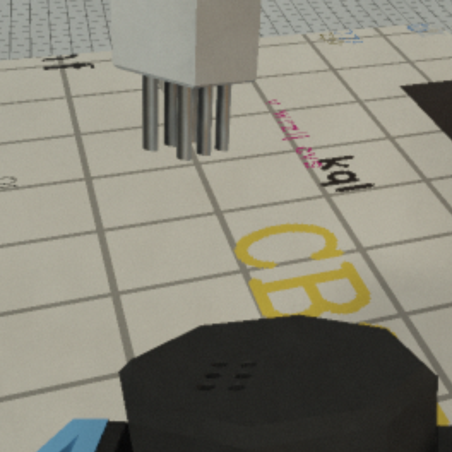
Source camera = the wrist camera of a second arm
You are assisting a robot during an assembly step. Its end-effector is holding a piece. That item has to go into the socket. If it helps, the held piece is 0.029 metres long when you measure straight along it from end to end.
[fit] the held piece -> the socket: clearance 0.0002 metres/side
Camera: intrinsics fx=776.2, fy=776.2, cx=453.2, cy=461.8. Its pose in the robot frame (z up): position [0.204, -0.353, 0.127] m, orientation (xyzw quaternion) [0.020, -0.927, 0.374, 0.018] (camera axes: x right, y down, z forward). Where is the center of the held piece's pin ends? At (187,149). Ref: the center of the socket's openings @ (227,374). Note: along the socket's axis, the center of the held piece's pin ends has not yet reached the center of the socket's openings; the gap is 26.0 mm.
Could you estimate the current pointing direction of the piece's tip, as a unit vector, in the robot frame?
[0.14, 0.25, -0.96]
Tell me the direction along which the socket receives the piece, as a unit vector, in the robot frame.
[-0.03, 0.29, -0.96]
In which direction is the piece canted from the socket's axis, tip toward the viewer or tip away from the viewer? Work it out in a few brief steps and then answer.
If it were straight, the piece would be seen about 82° from end-on
It's seen about 77° from end-on
Its tail end leans 82 - 77 = 5° toward the viewer, so its tip points away from the viewer
Final answer: Away
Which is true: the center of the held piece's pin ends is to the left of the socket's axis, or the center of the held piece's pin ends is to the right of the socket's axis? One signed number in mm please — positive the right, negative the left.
-1.2
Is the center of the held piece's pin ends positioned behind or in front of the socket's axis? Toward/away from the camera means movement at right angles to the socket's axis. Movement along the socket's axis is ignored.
In front
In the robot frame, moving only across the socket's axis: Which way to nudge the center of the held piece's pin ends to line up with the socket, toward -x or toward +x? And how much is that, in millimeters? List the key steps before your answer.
Move to the right ≈ 1.2 mm, along [-0.95, -0.30, -0.06]
Move away from the viewer ≈ 4.8 mm, along [0.30, -0.91, -0.28]
x: 1.2 × -0.95 + 4.8 × 0.3 = 0.3 mm
Final answer: 0.3 mm +x
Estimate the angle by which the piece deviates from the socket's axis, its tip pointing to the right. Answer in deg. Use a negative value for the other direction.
-9
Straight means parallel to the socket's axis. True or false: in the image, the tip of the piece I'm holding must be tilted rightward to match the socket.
True
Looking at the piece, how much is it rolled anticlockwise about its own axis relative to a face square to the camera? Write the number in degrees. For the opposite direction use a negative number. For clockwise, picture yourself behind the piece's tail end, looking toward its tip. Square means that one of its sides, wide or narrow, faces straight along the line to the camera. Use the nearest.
-31
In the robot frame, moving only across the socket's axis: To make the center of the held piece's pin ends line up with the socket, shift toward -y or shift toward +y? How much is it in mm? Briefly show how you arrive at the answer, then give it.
Move to the right ≈ 1.2 mm, along [-0.95, -0.30, -0.06]
Move away from the viewer ≈ 4.8 mm, along [0.30, -0.91, -0.28]
y: 1.2 × -0.3 + 4.8 × -0.91 = -4.7 mm
Final answer: 4.7 mm -y
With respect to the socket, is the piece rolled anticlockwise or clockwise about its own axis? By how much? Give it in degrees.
16° clockwise
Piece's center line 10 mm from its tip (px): (189,35)
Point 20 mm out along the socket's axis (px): (206,202)
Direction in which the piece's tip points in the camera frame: [-0.20, 0.83, 0.51]
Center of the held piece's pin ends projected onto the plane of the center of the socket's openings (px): (219,391)
